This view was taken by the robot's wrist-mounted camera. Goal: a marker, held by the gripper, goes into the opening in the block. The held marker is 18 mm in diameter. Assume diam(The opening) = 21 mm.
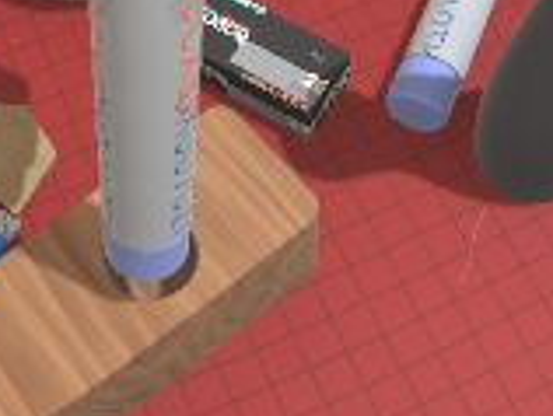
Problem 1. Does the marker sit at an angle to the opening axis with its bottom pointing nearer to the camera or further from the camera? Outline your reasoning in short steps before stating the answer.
If it were straight, the marker would be seen about 23° from end-on
It's seen about 30° from end-on
Its tail end leans 30 - 23 = 7° further from the camera, so its bottom points nearer to the camera
Answer: nearer

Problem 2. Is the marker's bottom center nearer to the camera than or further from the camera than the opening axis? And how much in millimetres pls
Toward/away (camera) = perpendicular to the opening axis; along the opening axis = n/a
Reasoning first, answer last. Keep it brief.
Bottom at (146, 247), opening at (150, 255)
Gap along the axis ≈ 12.7 mm
Pushed straight in, it lands at (154, 267)
Its miss has a component of 12.5 px nearer to the camera
Scale that way ≈ 4.08 px/mm
Offset = 12.5 / 4.08 = 3.1 mm
Answer: nearer, 3.1 mm

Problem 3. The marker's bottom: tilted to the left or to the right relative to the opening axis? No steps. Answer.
left
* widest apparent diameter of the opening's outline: 93 px
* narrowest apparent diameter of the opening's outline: 84 px
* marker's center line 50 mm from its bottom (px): (146, 101)
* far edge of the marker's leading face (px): (135, 217)
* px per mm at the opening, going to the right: 4.4
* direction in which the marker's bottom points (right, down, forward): [0.00, 0.69, 0.72]
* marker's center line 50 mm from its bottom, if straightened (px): (108, 140)
